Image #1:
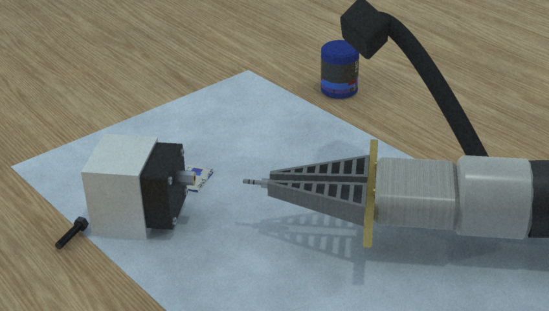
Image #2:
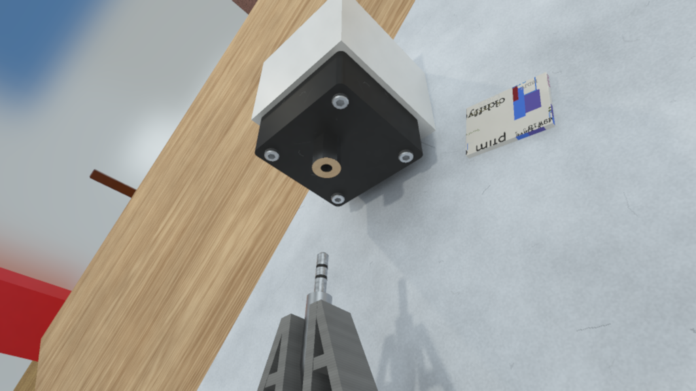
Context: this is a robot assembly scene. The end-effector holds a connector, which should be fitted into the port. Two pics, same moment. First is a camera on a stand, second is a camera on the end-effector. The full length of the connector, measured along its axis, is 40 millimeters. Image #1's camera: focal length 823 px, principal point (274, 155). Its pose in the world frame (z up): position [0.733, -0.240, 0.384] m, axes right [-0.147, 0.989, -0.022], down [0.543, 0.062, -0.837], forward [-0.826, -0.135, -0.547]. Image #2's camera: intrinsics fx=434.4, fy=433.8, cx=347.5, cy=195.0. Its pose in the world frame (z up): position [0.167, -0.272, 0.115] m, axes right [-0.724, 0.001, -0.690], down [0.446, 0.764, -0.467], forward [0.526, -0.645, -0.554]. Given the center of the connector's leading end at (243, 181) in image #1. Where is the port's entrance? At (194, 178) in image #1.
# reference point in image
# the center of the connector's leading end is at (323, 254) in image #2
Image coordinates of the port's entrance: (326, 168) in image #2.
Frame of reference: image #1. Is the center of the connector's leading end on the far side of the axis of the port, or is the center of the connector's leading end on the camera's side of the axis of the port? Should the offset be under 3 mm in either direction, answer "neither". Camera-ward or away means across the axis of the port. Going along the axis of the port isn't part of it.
neither

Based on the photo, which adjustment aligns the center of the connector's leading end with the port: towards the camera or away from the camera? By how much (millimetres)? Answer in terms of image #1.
0.2 mm towards

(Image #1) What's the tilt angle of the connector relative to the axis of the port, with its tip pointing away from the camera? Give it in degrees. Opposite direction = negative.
2

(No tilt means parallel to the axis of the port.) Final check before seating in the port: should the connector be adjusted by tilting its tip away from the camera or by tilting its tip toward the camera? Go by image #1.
It should be adjusted by tilting its tip 2° toward the camera.
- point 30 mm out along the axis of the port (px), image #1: (234, 181)
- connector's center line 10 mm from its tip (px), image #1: (256, 182)
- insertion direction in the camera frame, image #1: [-0.99, -0.06, 0.14]
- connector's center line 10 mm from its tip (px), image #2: (320, 284)
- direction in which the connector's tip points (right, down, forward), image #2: [0.04, -0.78, 0.62]
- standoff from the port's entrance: 36.5 mm
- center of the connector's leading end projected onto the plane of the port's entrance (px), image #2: (326, 166)
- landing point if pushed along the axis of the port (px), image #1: (194, 177)
